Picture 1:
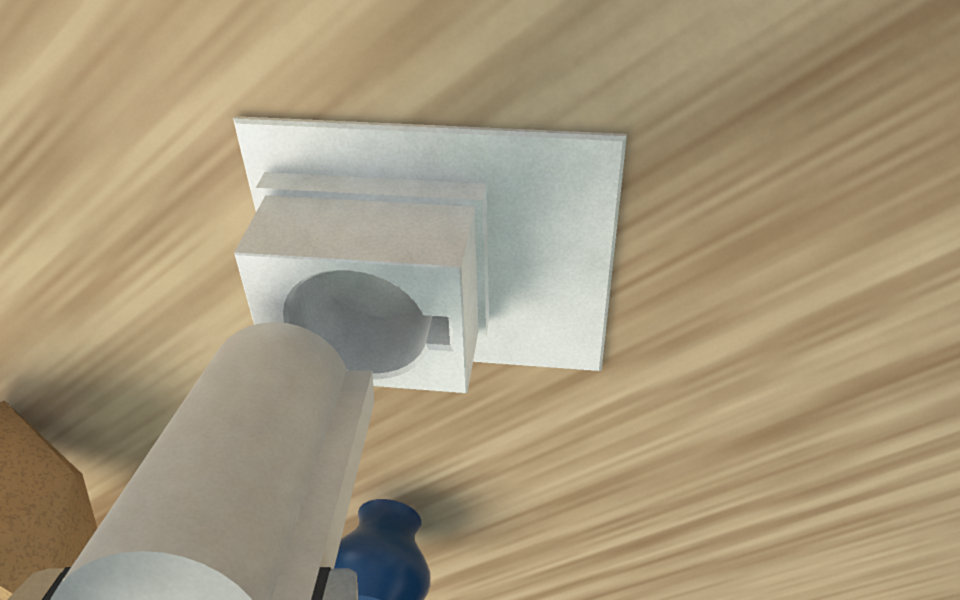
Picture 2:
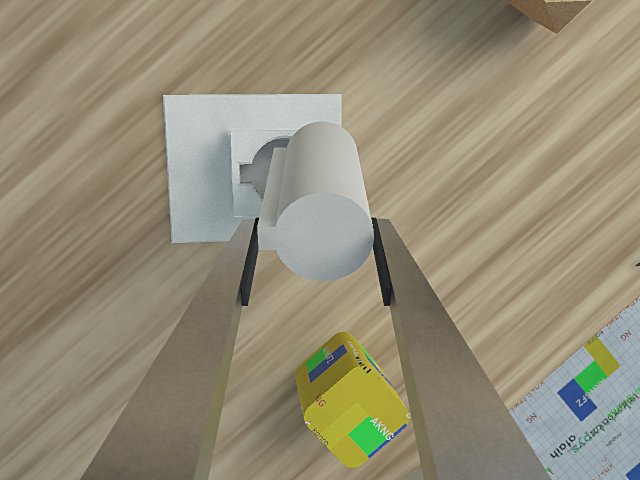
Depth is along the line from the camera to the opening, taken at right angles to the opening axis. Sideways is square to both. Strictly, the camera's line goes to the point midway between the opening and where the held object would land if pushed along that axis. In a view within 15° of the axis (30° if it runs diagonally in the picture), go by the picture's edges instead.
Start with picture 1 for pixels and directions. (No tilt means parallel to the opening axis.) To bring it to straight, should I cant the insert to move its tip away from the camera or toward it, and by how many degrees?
Tip toward the camera, 21°
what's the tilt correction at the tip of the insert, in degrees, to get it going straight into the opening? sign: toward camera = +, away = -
+21°
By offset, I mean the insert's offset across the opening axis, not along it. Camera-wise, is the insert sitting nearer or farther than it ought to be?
farther
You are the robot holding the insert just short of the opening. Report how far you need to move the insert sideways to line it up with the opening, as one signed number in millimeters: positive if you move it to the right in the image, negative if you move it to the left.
+11.6 mm
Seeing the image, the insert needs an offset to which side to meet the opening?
The right
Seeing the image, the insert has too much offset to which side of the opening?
The left
